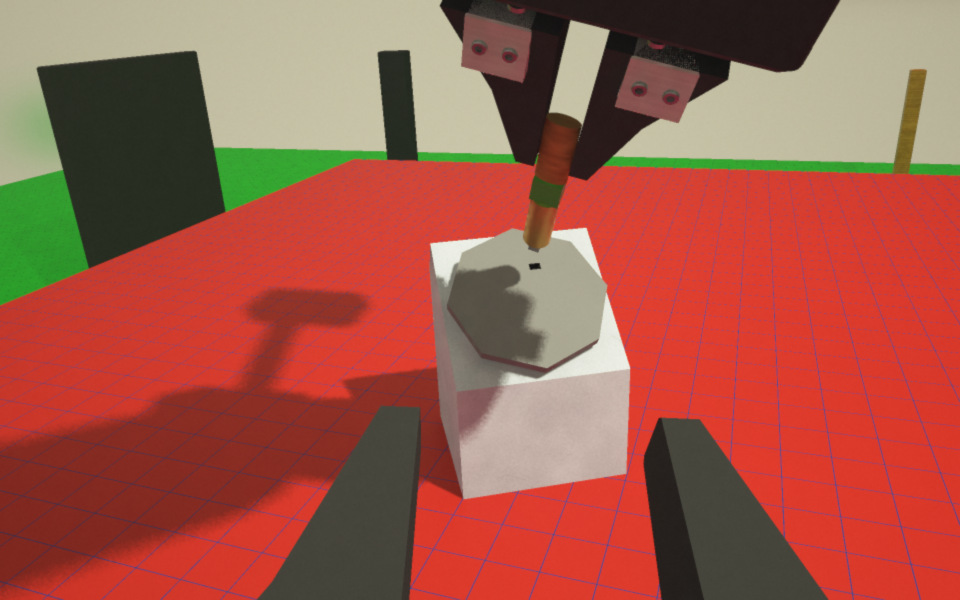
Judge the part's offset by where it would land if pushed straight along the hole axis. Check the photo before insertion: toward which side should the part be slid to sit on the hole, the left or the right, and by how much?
The right, 2.0 mm
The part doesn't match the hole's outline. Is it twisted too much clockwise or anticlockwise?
clockwise
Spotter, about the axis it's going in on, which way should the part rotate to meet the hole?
Counterclockwise
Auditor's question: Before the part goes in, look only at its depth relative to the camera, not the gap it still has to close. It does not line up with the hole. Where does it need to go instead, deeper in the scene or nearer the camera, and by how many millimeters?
Deeper in the scene, 2.6 mm
